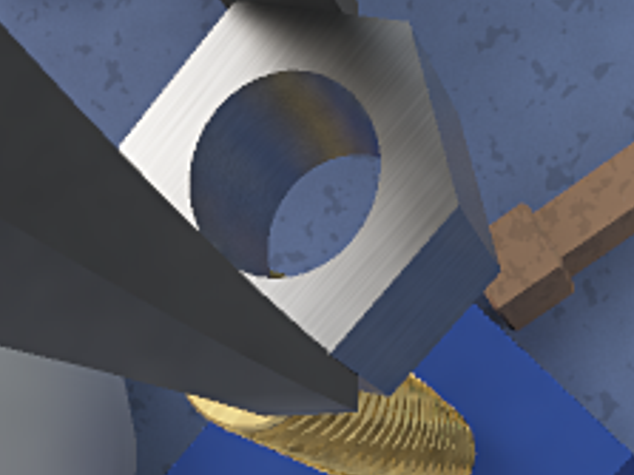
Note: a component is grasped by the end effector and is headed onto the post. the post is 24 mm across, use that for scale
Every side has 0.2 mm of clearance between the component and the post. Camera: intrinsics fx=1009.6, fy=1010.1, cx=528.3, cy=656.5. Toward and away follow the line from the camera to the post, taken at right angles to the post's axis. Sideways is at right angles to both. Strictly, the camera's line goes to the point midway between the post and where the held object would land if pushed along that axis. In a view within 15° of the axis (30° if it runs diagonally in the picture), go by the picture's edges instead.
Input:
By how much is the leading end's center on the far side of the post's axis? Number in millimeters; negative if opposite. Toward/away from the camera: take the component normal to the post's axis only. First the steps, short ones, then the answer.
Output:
Leading end at [349, 244], post at [246, 348]
Gap along the axis ≈ 0.4 mm
Pushed straight on, it lands at [350, 245]
Its miss has a component of 27.5 px towards the camera
Scale that way ≈ 6.58 px/mm
Offset = 27.5 / 6.58 = 4.2 mm
So: -4.2
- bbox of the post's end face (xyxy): [177, 271, 317, 425]
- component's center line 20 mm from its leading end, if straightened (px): [282, 176]
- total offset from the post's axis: 20.5 mm
